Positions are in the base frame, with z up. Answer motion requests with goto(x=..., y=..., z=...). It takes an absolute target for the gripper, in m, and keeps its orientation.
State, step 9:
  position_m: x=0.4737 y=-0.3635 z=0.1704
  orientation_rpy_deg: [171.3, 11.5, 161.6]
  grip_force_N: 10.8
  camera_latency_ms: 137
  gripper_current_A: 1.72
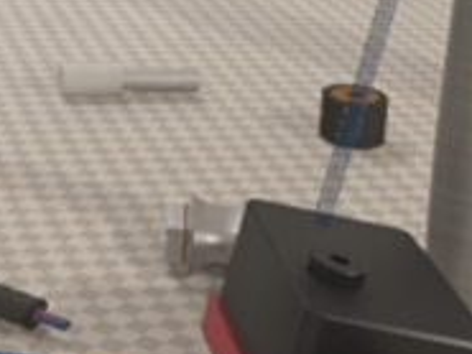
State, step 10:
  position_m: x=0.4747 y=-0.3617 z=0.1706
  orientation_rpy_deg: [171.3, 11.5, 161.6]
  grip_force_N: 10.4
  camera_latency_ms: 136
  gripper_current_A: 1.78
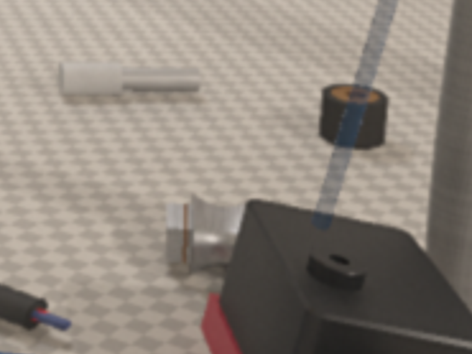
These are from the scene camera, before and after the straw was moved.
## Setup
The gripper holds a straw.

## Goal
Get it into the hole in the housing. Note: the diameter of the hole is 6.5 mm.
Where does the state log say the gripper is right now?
x=0.4747 y=-0.3617 z=0.1706

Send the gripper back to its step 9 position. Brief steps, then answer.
Now at x=0.4747 y=-0.3617 z=0.1706
Move by x=-0.0010 y=-0.0018 z=-0.0002
x: 0.4747 - 0.0010 = 0.4737
y: -0.3617 - 0.0018 = -0.3635
z: 0.1706 - 0.0002 = 0.1704
Answer: goto(x=0.4737, y=-0.3635, z=0.1704)
